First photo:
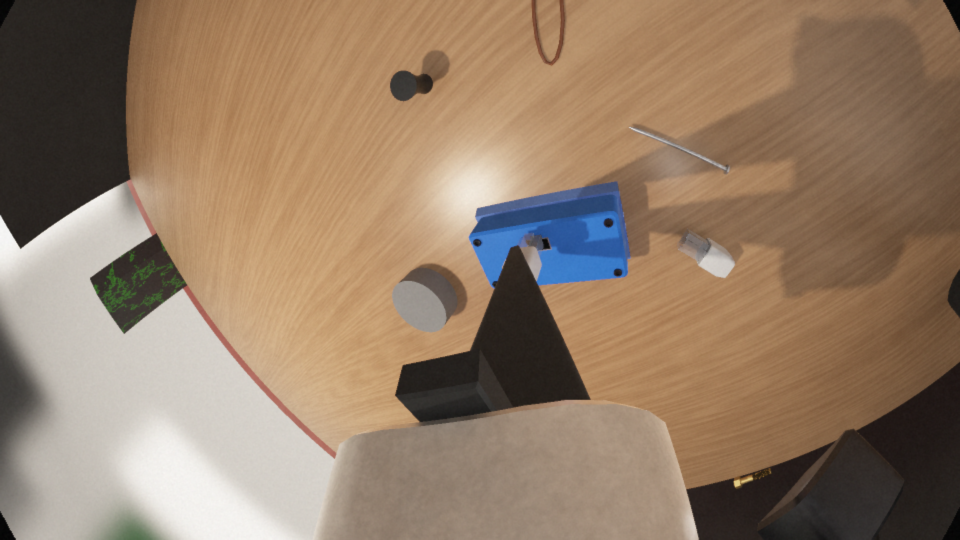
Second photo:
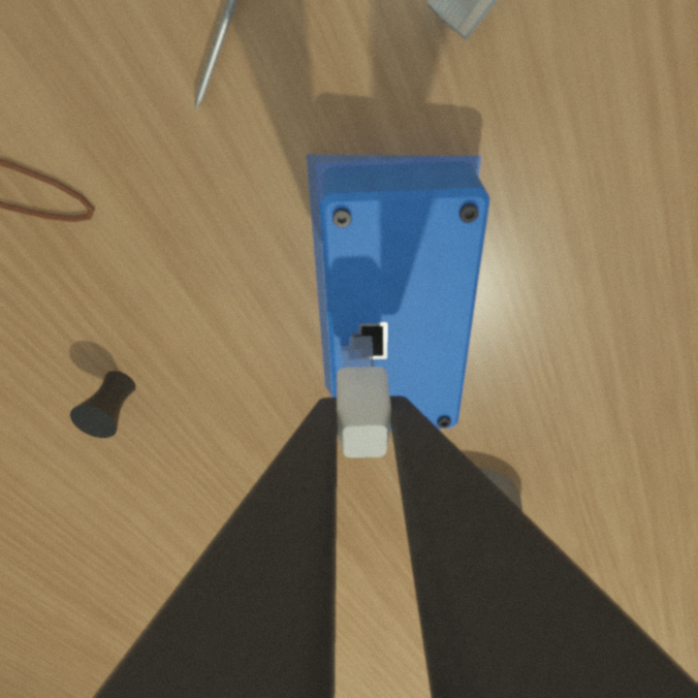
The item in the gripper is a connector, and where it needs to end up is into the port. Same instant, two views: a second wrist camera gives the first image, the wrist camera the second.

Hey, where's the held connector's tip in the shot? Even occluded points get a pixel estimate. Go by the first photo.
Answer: (532, 241)
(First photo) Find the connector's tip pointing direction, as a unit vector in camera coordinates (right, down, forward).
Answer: [0.33, -0.61, 0.72]
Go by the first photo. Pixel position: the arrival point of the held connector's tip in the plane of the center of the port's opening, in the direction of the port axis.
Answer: (532, 239)
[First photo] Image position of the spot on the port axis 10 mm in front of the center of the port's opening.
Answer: (534, 255)
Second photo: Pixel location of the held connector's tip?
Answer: (360, 351)
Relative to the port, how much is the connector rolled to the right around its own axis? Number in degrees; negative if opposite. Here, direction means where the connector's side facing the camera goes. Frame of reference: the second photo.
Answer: +1
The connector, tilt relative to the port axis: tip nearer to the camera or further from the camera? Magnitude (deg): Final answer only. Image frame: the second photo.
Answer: 0 degrees
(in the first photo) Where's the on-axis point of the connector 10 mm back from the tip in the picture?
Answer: (528, 252)
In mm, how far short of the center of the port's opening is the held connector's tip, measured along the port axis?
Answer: 2 mm
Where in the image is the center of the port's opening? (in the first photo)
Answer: (538, 244)
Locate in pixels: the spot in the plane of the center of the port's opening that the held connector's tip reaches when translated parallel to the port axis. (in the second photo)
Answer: (359, 347)
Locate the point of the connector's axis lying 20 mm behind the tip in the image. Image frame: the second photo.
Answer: (362, 398)
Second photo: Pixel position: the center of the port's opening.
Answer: (372, 341)
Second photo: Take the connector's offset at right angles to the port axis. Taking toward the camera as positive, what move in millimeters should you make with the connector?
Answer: 2 mm
